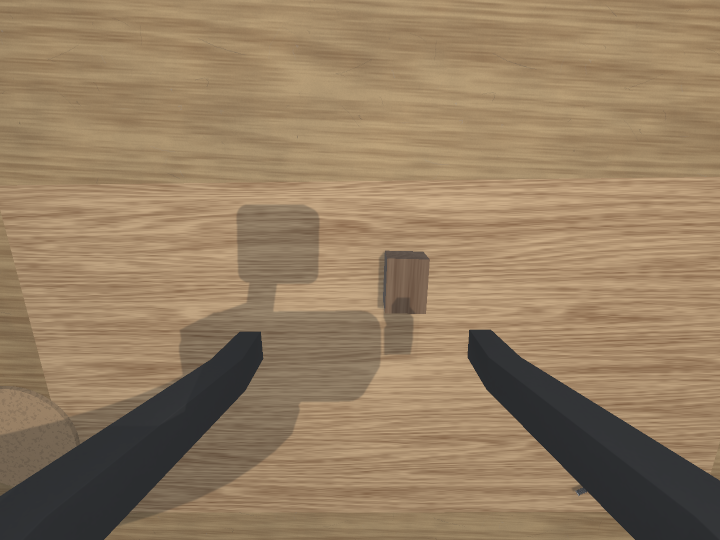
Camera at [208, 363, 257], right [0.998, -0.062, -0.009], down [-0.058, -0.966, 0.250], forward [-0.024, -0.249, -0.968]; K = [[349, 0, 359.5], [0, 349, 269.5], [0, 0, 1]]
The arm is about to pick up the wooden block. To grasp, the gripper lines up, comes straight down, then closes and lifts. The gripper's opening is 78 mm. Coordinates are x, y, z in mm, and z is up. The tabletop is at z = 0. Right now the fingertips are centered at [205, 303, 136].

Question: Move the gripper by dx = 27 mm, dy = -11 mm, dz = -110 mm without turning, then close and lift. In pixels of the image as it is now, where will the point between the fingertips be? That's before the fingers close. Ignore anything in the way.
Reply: [403, 284]

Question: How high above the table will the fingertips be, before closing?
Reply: 27 mm

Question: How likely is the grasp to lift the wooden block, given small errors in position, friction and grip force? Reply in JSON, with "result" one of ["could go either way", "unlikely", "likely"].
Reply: {"result": "could go either way"}

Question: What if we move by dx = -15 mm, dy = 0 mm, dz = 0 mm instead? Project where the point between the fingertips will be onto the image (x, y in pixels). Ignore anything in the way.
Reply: [326, 346]

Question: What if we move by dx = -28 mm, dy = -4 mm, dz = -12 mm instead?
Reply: [298, 343]

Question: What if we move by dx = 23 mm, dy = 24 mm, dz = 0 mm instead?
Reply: [425, 280]

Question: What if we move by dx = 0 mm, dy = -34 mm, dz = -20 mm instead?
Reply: [368, 391]
